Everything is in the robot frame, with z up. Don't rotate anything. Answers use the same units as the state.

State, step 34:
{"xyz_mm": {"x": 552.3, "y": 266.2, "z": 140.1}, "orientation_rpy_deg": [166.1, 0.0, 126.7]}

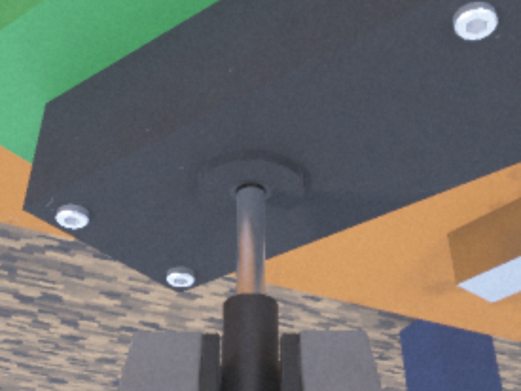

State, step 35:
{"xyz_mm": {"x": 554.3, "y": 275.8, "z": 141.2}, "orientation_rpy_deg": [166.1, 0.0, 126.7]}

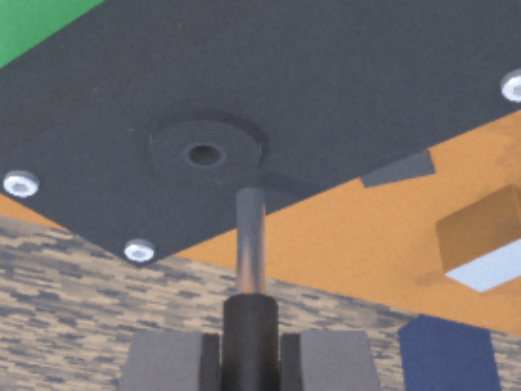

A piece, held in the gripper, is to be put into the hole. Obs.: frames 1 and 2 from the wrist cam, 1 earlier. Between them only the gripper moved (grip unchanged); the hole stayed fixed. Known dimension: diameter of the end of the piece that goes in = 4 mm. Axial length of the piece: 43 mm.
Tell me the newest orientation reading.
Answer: [166.1, 0.0, 126.7]

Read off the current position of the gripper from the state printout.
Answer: {"x": 554.3, "y": 275.8, "z": 141.2}
